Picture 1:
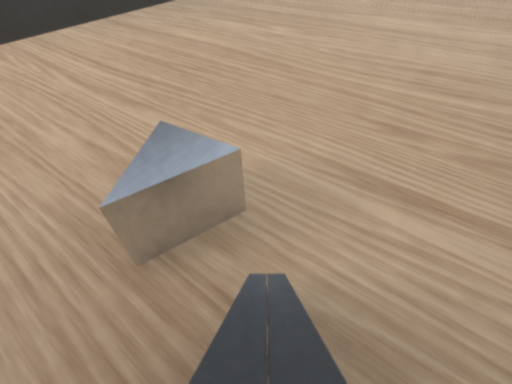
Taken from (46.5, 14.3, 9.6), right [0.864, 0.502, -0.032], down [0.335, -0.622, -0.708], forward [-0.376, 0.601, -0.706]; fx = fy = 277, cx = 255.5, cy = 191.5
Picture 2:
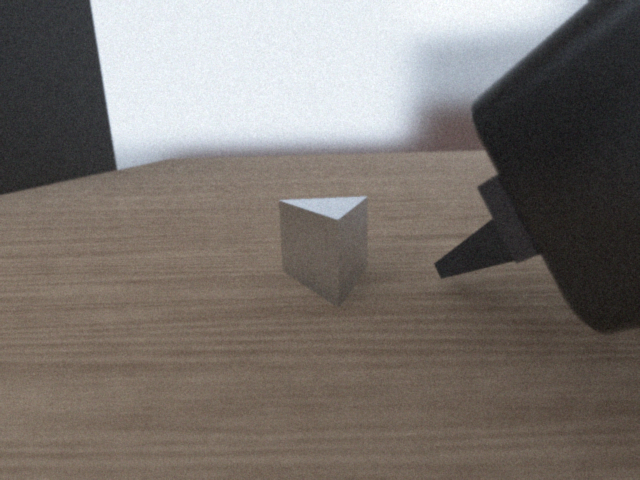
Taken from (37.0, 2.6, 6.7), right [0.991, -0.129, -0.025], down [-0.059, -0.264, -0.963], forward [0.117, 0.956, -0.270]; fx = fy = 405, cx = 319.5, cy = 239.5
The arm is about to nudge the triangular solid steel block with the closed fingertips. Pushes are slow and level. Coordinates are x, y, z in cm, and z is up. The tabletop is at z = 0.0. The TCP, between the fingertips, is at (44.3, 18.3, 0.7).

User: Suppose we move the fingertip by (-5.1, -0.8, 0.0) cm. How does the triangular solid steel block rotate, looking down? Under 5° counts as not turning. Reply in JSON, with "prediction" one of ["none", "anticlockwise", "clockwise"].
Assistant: {"prediction": "clockwise"}

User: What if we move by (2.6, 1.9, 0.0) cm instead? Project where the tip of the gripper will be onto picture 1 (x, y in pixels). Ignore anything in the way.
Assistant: (357, 271)

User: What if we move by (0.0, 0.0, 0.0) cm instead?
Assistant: (267, 280)
